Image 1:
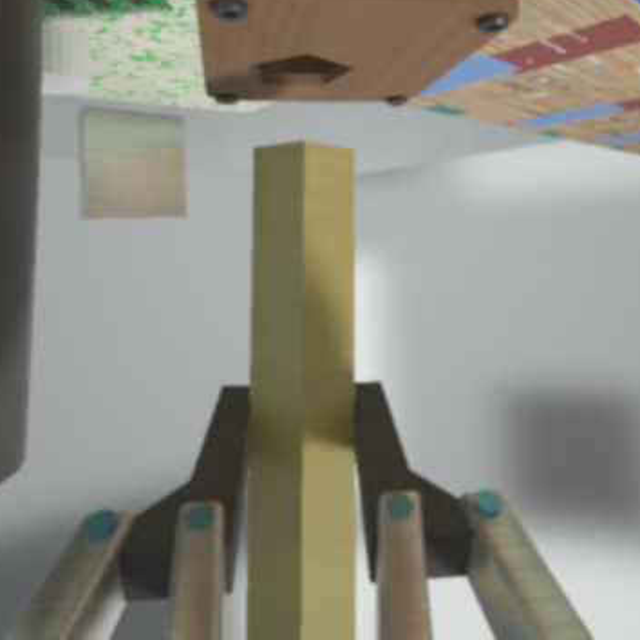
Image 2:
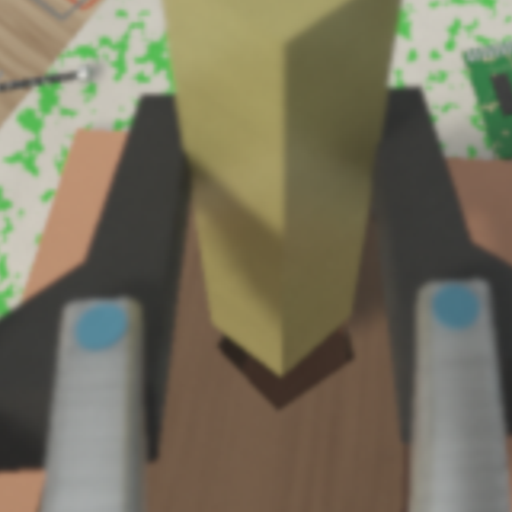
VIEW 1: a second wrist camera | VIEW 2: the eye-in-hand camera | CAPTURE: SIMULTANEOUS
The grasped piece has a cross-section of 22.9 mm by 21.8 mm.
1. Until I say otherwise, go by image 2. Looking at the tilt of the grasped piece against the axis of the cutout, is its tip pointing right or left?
left

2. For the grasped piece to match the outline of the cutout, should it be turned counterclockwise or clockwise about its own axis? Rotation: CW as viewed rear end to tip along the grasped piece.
clockwise

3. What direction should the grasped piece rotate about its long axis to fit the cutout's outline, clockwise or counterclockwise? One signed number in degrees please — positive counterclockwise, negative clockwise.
-8.2

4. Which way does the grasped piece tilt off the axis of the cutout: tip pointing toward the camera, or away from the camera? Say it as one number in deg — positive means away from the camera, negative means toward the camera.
2.6

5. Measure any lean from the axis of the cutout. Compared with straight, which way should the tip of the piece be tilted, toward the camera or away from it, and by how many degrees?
Toward the camera, 2.6°
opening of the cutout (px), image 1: [299, 72]
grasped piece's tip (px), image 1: [304, 151]
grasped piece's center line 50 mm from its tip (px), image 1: [303, 369]
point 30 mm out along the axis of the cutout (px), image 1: [305, 197]
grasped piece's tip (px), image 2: [282, 295]
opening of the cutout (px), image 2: [289, 327]
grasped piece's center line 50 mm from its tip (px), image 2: [282, 172]
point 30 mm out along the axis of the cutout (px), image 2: [280, 264]
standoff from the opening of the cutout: 19.1 mm
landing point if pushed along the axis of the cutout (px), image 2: [287, 333]
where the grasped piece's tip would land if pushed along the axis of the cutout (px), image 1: [300, 71]

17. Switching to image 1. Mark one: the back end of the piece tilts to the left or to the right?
left
